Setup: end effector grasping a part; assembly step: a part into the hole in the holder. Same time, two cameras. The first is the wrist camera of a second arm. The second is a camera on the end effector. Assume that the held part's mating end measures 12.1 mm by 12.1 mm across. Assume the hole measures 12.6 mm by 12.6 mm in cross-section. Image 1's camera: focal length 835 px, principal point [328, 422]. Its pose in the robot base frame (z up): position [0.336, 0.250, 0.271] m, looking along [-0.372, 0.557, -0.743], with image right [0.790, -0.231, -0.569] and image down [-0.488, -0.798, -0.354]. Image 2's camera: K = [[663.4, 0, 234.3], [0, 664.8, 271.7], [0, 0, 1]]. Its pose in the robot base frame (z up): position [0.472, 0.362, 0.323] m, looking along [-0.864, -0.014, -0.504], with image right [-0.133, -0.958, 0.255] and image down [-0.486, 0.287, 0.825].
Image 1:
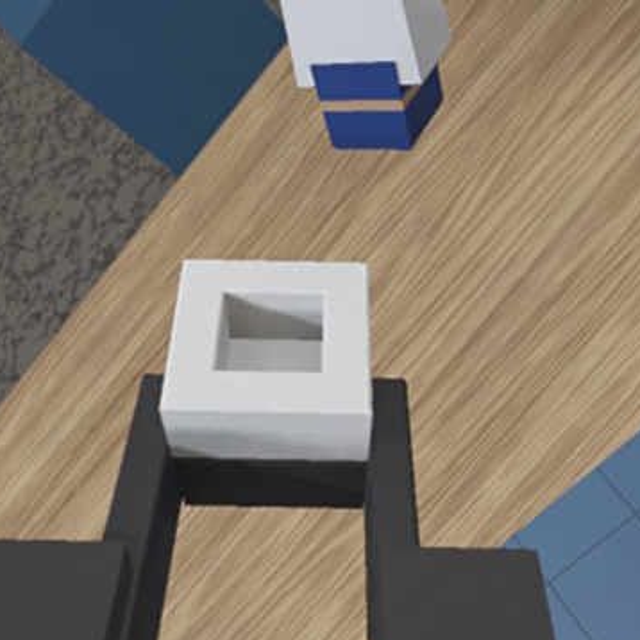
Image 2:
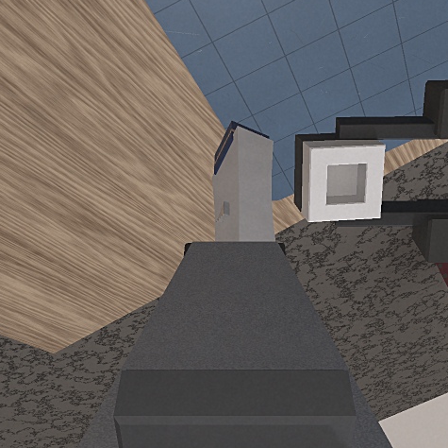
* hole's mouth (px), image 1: [271, 329]
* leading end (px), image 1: [389, 126]
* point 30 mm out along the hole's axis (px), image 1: [257, 112]
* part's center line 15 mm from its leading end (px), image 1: [364, 20]
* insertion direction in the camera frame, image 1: [-0.01, 0.58, 0.82]
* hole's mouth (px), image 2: [346, 184]
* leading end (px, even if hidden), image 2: [241, 144]
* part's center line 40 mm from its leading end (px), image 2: [243, 219]
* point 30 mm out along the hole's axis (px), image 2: [376, 211]
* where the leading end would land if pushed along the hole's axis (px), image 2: [239, 141]
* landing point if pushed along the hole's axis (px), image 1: [386, 154]
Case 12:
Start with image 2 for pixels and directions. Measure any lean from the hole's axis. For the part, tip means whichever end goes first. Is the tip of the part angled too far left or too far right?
Too far right
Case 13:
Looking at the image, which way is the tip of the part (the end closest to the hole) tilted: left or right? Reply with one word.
right
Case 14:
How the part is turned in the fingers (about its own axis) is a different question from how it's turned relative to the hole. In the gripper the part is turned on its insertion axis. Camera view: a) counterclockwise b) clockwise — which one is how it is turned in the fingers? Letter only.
b
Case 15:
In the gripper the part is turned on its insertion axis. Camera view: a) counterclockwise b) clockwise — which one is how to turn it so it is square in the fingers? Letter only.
a
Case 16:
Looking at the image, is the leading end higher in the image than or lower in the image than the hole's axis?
higher
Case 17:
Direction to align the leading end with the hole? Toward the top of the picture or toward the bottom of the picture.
down
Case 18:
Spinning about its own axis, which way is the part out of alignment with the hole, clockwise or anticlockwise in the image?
It's out clockwise.
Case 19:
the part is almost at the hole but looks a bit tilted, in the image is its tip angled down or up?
its tip is angled up.
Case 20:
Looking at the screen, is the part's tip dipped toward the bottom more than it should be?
No
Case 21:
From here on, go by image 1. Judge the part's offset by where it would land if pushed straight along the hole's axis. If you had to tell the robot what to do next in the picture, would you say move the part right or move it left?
I'd say move it left.
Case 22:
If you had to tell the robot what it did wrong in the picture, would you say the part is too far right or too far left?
I'd say it's too far right.
